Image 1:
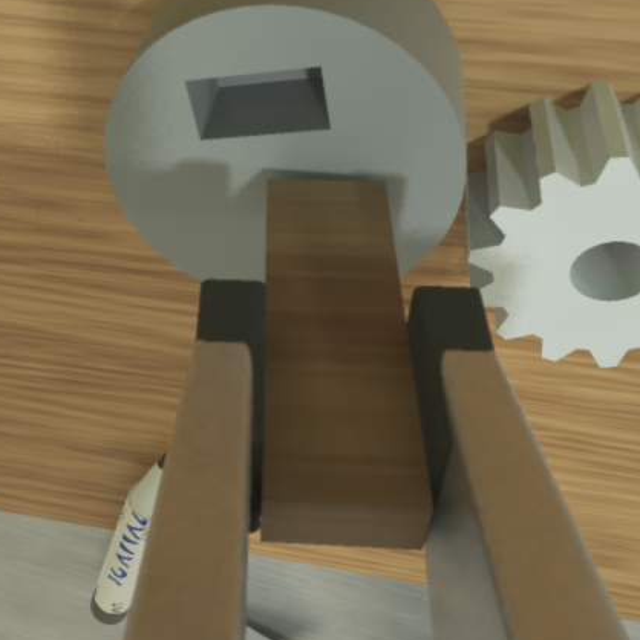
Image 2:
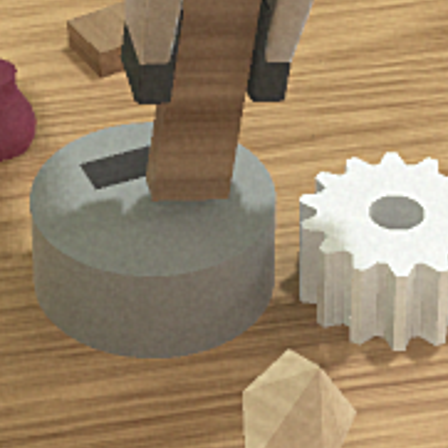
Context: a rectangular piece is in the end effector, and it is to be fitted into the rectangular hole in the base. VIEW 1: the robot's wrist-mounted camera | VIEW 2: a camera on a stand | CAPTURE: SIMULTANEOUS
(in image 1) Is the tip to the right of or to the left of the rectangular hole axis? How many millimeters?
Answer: Right, 13.7 mm
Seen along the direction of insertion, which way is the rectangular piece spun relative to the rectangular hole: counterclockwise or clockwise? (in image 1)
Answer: It's spun clockwise.
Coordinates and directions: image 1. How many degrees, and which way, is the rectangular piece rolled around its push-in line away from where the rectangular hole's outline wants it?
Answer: 12° clockwise.
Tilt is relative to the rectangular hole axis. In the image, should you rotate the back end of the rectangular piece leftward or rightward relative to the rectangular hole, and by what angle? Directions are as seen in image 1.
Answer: Leftward, 8°
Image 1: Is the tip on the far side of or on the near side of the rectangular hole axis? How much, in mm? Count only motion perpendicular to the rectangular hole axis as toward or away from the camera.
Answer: Far side, 13.9 mm
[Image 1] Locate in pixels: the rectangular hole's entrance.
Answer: [257, 105]
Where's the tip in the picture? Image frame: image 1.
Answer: [324, 200]
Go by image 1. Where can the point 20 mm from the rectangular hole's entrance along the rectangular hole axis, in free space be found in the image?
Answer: [237, 179]
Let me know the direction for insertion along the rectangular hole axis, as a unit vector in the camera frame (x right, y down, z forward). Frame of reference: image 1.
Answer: [0.21, -0.65, 0.73]
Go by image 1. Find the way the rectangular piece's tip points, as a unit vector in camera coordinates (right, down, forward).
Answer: [0.08, -0.67, 0.74]
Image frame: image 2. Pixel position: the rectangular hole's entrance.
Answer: [127, 166]
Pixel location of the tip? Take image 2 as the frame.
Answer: [187, 189]
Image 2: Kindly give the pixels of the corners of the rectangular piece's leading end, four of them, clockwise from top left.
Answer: [145, 179], [220, 177], [228, 199], [152, 201]
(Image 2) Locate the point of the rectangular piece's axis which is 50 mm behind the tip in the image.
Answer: [213, 17]
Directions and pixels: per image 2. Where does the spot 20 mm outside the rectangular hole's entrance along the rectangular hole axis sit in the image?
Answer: [126, 100]
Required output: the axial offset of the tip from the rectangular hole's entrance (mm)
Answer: 2.8 mm
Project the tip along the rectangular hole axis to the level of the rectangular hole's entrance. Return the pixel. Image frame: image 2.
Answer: [187, 198]
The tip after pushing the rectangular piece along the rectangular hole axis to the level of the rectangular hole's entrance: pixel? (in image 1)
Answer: [325, 190]
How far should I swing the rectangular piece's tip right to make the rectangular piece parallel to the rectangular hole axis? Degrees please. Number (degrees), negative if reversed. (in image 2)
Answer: 7
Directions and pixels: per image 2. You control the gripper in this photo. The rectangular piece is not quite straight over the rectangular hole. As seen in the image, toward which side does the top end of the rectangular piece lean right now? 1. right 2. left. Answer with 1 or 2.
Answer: 1
